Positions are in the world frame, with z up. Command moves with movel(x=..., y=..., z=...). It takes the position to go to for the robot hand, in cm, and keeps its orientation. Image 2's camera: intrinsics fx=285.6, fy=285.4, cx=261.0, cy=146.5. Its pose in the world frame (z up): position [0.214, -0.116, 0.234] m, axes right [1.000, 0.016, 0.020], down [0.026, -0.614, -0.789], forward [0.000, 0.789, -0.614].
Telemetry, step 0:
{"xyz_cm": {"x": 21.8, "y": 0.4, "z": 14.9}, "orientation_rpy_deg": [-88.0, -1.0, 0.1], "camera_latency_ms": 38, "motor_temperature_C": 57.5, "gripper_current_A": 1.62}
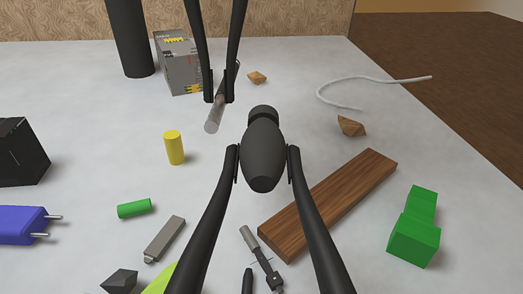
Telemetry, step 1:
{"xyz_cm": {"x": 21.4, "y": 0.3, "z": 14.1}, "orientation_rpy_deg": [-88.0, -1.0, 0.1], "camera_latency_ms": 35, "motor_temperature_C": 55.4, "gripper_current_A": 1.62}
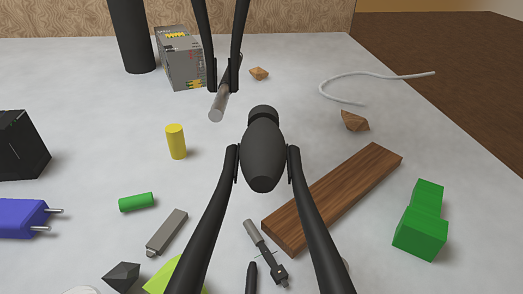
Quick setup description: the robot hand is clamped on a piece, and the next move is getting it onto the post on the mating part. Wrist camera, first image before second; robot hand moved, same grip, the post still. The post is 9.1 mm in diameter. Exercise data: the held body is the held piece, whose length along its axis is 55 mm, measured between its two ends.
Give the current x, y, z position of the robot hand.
{"x": 21.4, "y": 0.3, "z": 14.1}
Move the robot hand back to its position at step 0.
movel(x=21.8, y=0.4, z=14.9)
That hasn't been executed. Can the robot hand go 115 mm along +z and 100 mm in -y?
movel(x=21.4, y=-9.7, z=25.6)
